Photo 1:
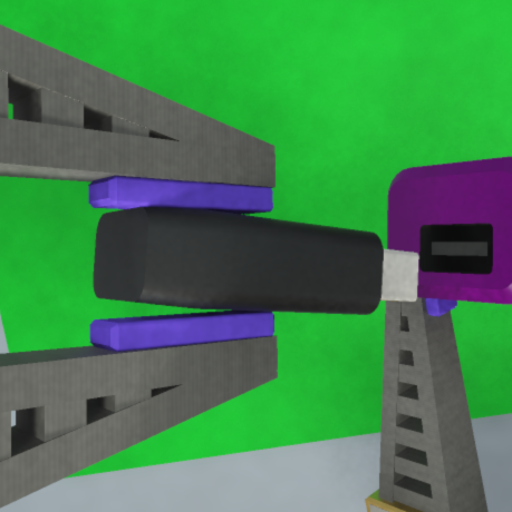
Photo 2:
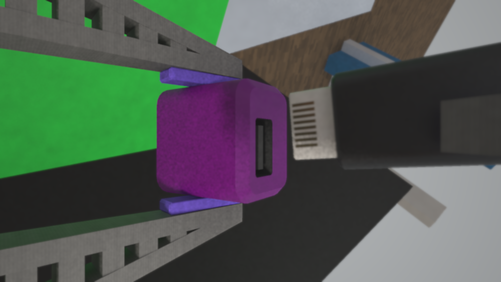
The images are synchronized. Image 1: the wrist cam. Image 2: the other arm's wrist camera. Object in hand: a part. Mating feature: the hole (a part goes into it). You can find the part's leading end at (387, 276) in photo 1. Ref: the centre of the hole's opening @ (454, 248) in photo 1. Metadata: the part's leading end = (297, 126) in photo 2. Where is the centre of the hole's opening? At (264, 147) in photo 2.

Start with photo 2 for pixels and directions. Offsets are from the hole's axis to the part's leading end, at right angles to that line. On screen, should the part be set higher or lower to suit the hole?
lower
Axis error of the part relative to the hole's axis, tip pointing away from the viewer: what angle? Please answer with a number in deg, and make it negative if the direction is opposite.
-5
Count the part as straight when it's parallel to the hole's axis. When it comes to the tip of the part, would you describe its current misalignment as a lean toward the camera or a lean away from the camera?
Toward
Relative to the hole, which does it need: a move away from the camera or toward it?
away
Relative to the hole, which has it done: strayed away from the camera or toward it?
toward
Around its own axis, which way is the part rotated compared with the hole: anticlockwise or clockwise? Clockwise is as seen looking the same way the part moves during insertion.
anticlockwise
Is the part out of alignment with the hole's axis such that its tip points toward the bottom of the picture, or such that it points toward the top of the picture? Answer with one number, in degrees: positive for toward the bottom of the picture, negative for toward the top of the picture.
4
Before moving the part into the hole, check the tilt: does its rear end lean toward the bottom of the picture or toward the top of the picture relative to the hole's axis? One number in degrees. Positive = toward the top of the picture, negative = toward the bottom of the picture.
4
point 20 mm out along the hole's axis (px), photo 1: (339, 247)
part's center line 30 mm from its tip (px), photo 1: (159, 258)
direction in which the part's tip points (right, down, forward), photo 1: [0.82, 0.08, 0.57]
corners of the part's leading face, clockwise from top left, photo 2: (288, 92), (300, 96), (305, 157), (293, 159)
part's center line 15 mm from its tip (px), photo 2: (400, 115)
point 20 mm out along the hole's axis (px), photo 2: (377, 149)
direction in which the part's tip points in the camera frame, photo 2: [-0.87, 0.08, 0.49]
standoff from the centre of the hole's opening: 8.4 mm
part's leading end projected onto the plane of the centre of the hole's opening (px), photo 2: (254, 127)
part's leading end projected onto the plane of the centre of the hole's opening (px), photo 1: (431, 275)
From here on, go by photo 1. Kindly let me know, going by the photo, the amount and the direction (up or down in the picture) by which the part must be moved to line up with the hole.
Up, 3.4 mm
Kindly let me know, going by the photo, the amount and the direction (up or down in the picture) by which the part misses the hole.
Down, 3.4 mm
